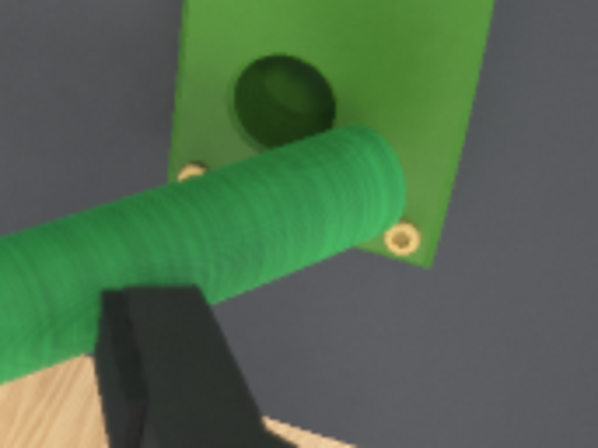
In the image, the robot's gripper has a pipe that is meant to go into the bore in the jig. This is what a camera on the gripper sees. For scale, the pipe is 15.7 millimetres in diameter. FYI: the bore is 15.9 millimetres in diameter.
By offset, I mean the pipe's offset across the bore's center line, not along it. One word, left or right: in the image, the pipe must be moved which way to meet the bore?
left

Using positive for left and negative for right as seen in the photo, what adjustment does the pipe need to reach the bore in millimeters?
+15.3 mm

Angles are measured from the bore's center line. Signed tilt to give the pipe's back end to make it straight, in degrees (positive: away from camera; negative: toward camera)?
-11°

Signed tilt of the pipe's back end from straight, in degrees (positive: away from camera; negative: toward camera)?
+11°

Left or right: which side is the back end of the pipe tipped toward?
Left

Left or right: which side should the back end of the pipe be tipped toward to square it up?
Right
